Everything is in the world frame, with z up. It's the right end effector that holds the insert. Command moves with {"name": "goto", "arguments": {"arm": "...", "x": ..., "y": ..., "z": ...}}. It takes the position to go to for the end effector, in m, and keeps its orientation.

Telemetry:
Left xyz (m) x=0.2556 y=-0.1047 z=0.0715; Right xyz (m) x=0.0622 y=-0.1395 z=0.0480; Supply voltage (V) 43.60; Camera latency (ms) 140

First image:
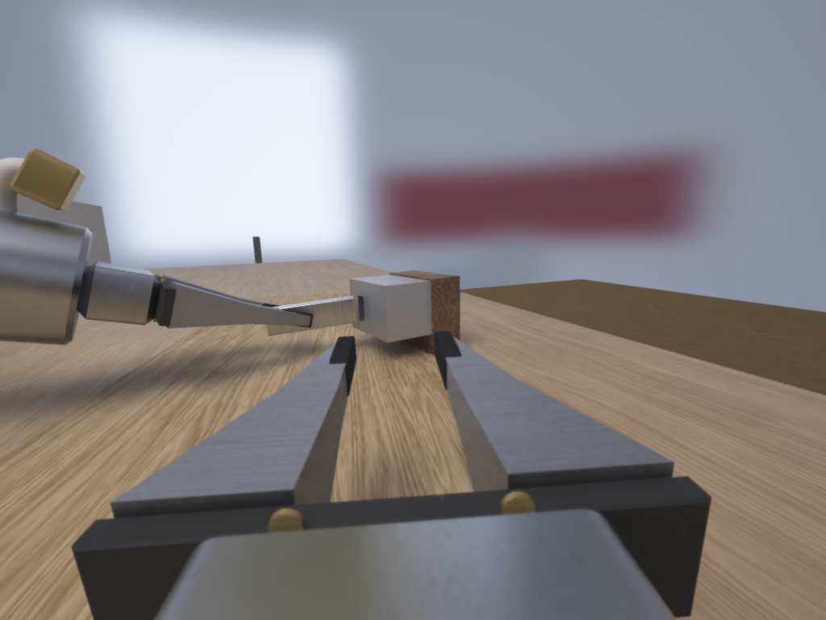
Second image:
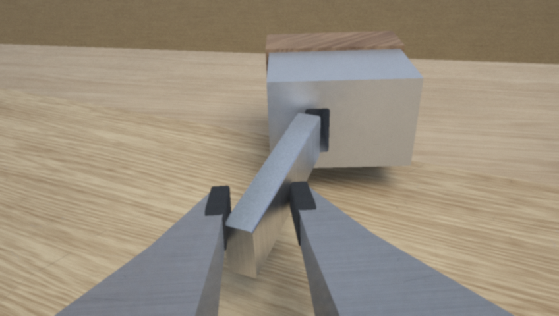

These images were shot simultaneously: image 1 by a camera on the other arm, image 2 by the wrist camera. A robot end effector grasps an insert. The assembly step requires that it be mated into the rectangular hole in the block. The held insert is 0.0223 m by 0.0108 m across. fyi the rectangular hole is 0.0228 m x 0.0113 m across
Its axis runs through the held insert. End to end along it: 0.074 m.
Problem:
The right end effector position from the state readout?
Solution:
x=0.0622 y=-0.1395 z=0.0480
